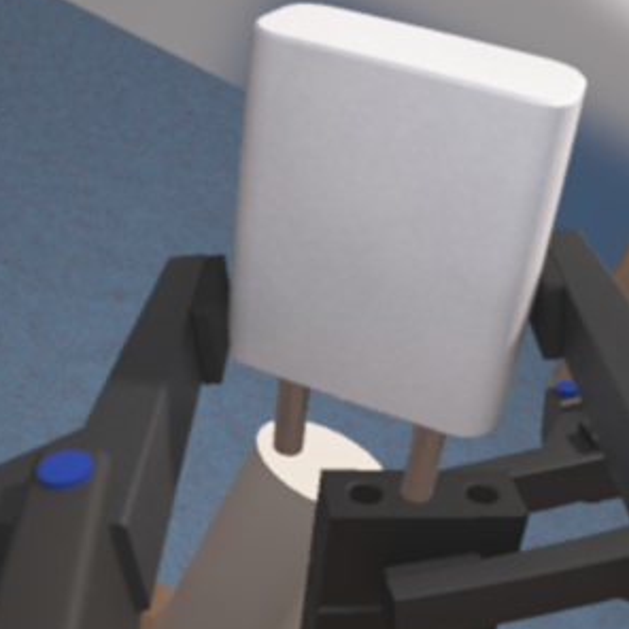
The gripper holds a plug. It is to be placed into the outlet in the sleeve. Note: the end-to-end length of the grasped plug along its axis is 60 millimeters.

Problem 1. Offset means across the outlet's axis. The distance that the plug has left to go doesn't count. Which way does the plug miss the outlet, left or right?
left
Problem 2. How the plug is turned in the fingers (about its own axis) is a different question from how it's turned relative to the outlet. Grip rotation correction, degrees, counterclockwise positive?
+22.6°
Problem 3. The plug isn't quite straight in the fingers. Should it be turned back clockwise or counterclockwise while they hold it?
It should be turned back counterclockwise, 22.6 degrees.
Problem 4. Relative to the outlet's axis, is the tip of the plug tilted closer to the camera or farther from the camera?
Farther
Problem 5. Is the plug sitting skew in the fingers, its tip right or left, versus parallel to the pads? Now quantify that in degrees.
11.3° left
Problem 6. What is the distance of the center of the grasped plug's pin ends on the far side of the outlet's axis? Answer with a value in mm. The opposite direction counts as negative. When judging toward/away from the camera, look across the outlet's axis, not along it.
-14.6
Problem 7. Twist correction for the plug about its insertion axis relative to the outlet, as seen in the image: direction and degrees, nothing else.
counterclockwise 28.8°
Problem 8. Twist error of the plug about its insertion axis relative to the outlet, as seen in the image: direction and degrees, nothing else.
clockwise 28.8°
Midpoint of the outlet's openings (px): [424, 492]
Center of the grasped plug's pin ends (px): [350, 471]
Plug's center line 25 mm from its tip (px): [374, 322]
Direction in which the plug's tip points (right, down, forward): [-0.16, 0.89, 0.43]
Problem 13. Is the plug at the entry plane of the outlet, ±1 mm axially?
No
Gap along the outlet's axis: 11.9 mm
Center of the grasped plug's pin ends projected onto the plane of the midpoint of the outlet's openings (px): [340, 537]
